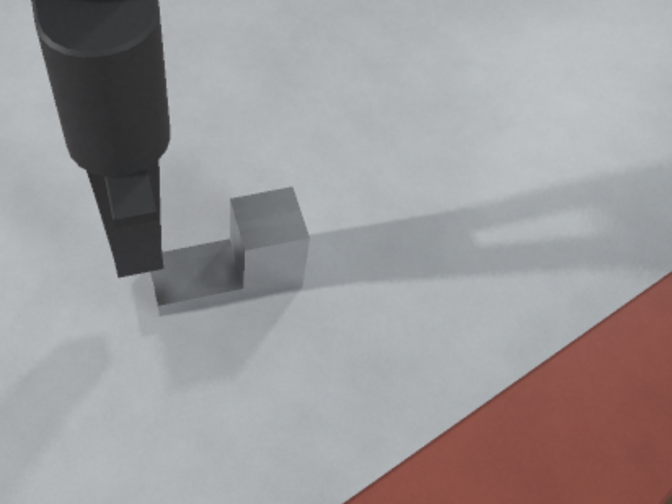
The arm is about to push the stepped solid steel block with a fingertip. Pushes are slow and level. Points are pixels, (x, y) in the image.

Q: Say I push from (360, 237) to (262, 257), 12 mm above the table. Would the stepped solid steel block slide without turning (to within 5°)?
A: Yes.
